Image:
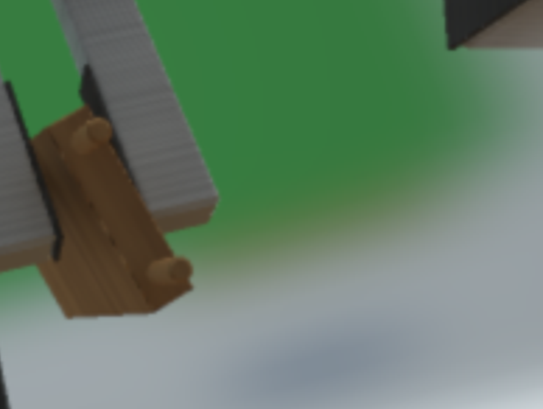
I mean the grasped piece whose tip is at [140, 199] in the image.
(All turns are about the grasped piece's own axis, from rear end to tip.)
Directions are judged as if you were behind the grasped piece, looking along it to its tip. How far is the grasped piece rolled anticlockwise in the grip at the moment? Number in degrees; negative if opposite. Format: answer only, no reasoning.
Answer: -17
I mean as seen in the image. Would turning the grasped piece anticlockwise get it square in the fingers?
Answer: no
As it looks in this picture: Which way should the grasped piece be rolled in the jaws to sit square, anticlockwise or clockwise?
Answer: clockwise
